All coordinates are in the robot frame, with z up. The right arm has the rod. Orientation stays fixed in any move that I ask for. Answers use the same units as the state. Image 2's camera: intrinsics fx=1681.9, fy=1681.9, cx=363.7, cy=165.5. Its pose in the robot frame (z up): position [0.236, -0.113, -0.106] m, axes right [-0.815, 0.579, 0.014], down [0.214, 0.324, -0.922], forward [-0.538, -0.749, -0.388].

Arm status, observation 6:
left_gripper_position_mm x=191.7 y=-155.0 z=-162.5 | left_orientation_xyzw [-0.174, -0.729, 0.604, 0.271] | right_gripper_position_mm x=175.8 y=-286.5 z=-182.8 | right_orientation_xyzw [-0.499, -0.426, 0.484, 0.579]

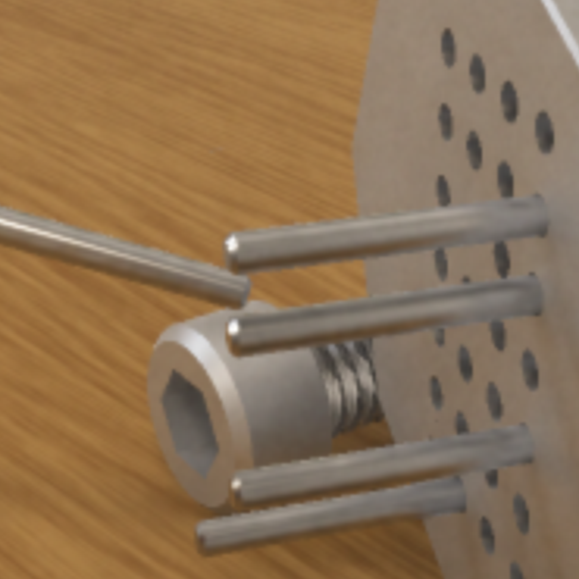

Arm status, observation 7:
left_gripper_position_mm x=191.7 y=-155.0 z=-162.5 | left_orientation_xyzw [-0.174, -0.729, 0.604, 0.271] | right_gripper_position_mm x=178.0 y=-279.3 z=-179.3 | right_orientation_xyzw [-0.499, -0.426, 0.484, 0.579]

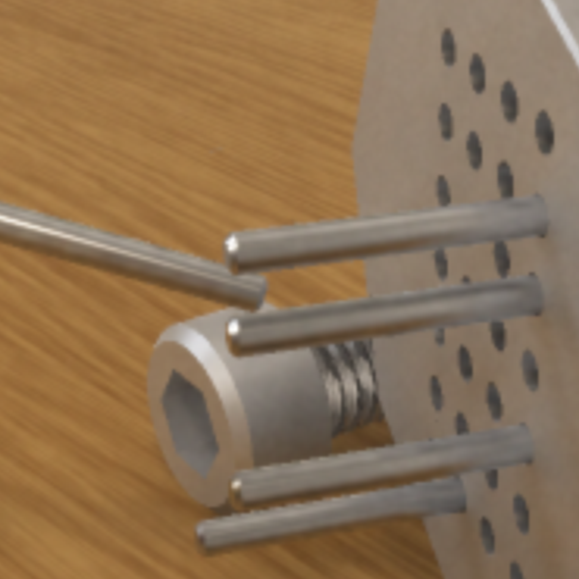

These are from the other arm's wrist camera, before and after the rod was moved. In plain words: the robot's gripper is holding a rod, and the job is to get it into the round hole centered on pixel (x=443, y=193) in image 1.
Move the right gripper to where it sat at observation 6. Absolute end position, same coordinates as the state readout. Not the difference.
x=175.8 y=-286.5 z=-182.8
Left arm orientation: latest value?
[-0.174, -0.729, 0.604, 0.271]
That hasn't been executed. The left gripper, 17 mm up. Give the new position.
x=191.7 y=-155.0 z=-145.5
